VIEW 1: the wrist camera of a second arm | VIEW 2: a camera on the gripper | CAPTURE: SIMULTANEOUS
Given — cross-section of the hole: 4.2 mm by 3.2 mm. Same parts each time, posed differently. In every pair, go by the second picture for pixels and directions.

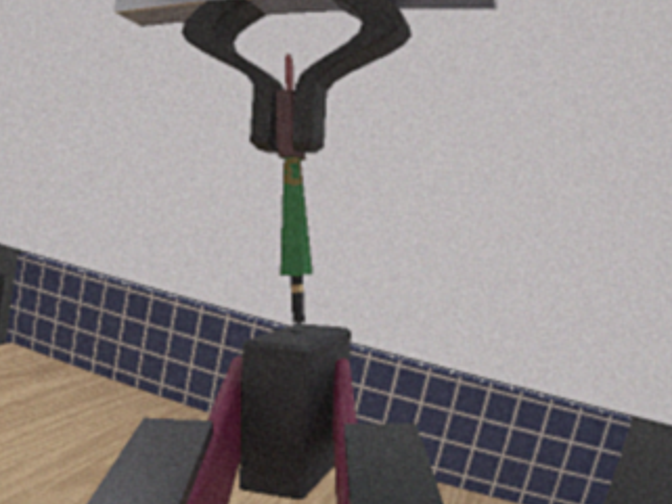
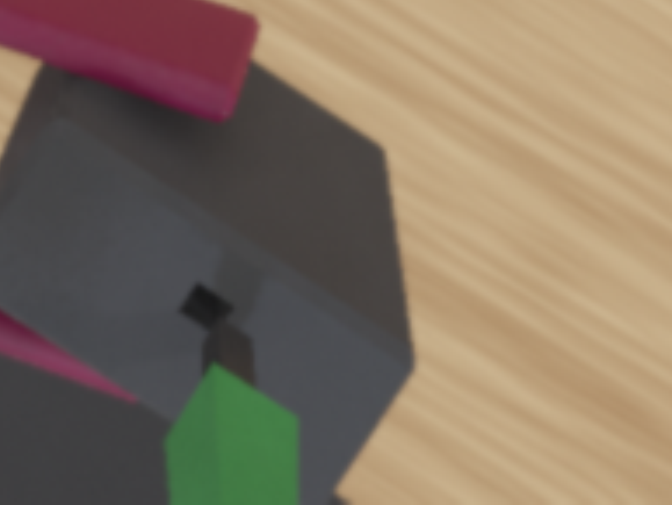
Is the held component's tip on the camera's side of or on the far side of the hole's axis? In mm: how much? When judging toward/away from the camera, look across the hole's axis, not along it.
1 mm to the far side

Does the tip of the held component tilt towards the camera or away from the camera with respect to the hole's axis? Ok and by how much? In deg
4° away

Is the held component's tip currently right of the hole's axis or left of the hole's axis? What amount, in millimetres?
2 mm right

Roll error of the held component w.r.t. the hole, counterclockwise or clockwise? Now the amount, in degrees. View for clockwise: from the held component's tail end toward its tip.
0°
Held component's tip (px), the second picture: [227, 339]
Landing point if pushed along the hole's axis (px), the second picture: [228, 323]

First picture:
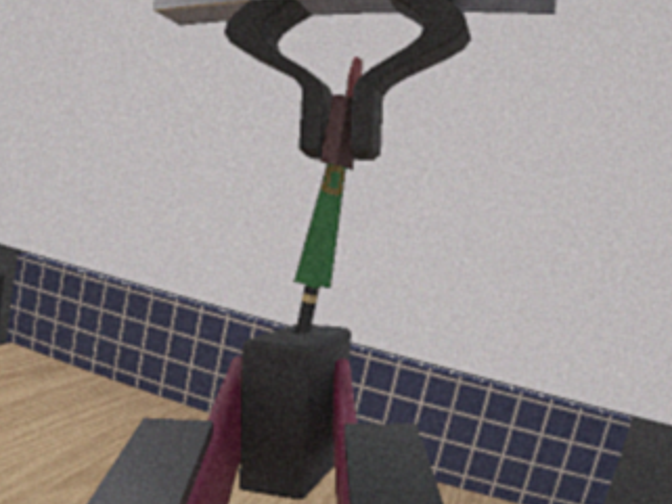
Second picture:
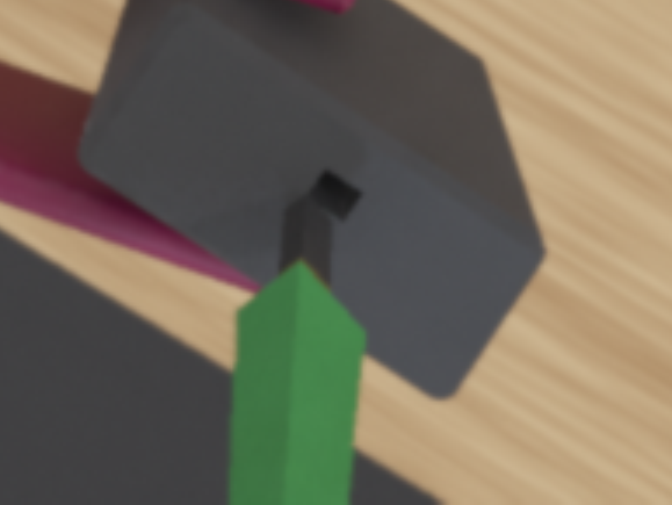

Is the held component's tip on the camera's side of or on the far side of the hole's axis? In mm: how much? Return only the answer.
1 mm to the far side

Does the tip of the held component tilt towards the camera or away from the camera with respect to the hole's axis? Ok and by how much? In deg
8° towards

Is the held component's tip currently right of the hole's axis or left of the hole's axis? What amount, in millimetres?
2 mm left

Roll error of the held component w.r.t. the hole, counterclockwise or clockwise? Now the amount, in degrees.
16° clockwise
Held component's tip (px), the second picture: [308, 214]
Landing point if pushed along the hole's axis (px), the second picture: [308, 211]

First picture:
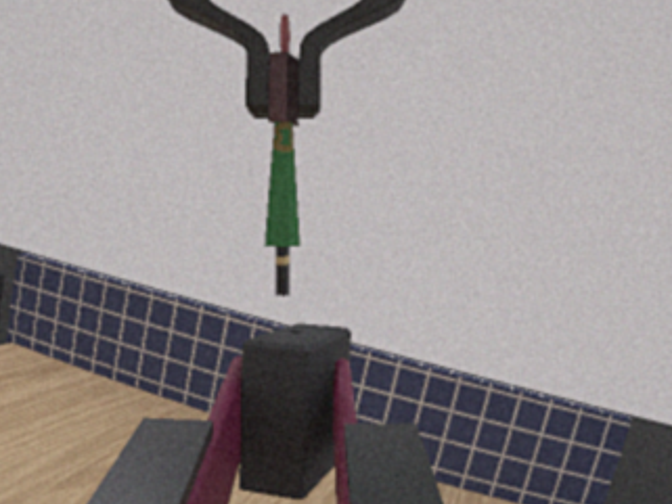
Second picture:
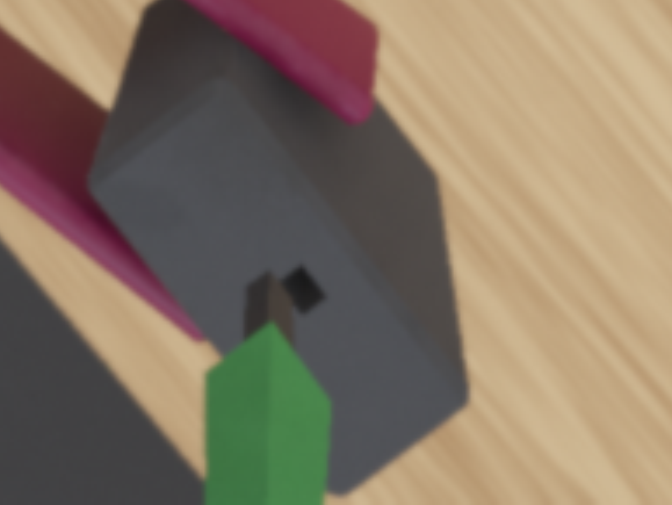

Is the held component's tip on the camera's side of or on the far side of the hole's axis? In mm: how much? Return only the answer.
6 mm to the camera's side

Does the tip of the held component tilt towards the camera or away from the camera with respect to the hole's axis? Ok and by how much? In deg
2° away

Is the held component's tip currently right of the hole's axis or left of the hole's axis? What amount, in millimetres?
3 mm left

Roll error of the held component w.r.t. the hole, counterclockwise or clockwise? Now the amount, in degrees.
2° clockwise
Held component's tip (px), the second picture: [269, 292]
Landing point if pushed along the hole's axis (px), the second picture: [273, 226]
